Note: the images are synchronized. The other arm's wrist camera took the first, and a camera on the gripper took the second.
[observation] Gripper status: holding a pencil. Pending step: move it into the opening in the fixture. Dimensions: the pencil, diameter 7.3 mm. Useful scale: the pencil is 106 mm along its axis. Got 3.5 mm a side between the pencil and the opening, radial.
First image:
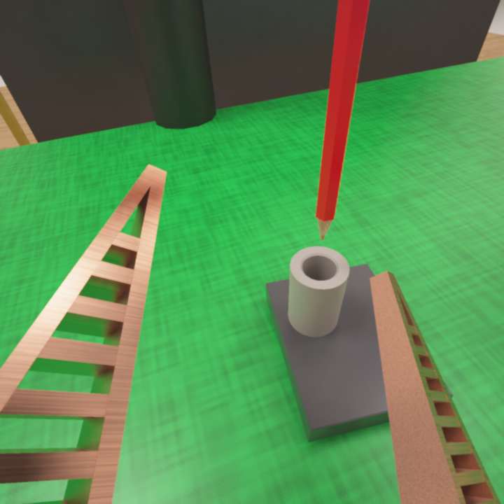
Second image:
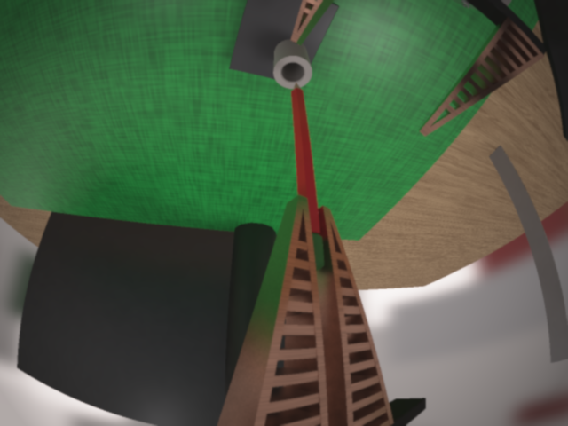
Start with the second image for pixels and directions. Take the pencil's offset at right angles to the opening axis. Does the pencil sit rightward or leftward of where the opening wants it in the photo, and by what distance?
Rightward, 1 mm
